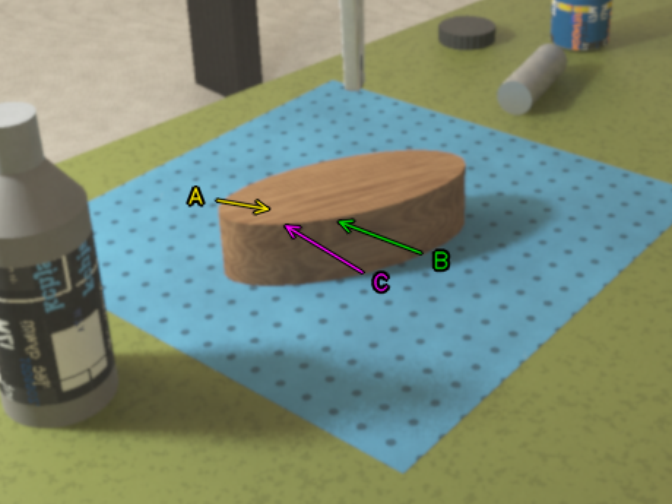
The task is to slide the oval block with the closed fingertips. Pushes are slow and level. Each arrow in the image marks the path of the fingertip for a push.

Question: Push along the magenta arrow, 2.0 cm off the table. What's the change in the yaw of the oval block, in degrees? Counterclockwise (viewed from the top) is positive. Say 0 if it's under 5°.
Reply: -33
